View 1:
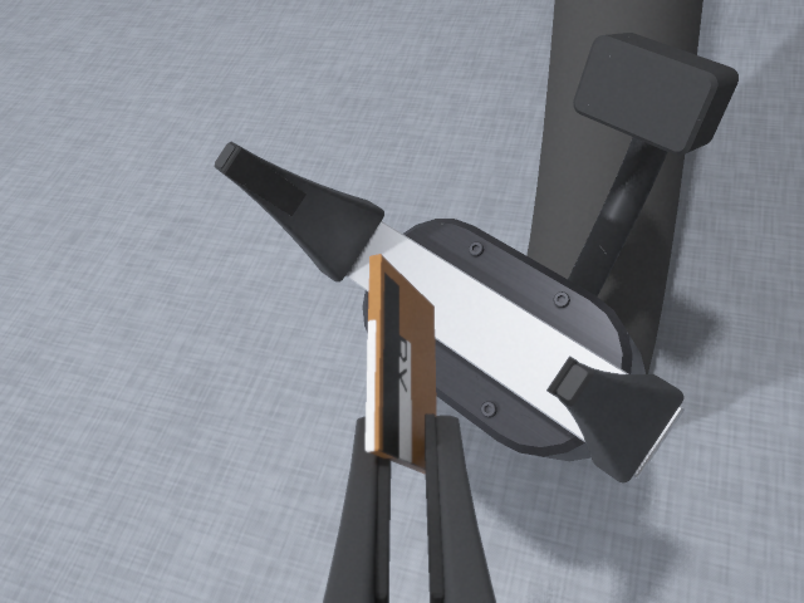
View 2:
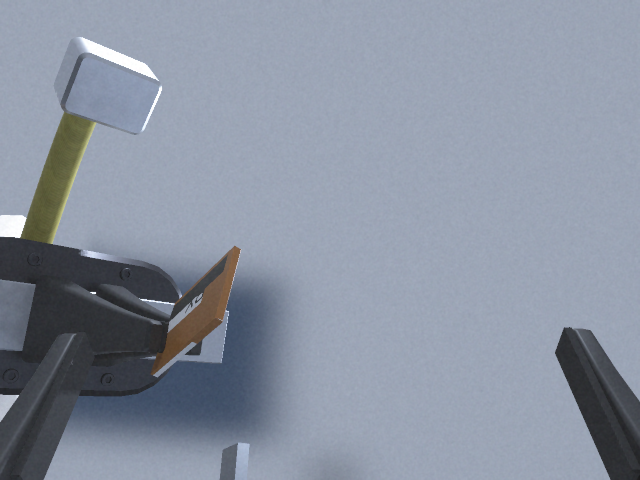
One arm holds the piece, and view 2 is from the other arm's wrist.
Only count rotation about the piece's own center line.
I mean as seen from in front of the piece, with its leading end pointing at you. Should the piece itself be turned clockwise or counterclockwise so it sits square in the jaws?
counterclockwise
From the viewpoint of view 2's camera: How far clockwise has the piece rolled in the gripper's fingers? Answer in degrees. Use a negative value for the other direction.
+23
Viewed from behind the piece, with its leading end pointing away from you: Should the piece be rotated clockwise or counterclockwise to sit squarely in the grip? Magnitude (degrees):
clockwise, 23 degrees
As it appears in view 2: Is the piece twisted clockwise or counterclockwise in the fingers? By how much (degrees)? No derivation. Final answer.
clockwise, 23 degrees
